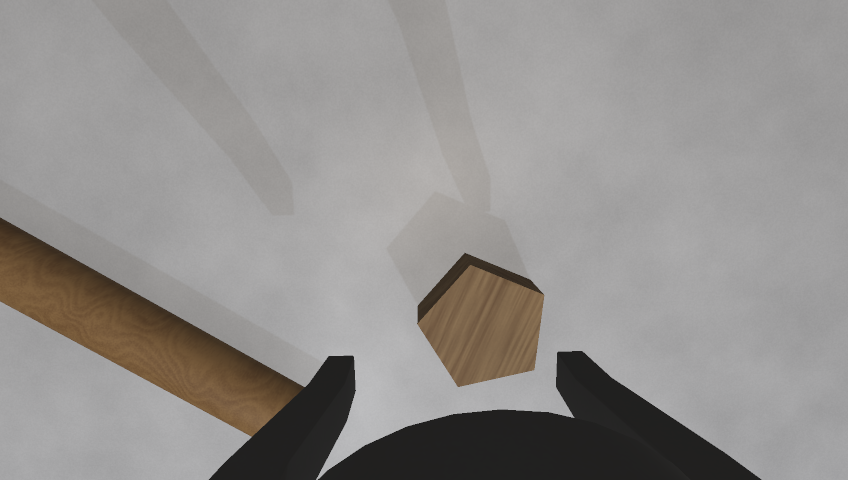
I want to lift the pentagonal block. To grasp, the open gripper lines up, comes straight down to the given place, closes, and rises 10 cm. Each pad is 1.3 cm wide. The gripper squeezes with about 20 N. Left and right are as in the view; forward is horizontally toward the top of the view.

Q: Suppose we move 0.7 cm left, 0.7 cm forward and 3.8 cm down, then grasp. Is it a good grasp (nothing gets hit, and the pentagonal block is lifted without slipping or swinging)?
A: No.
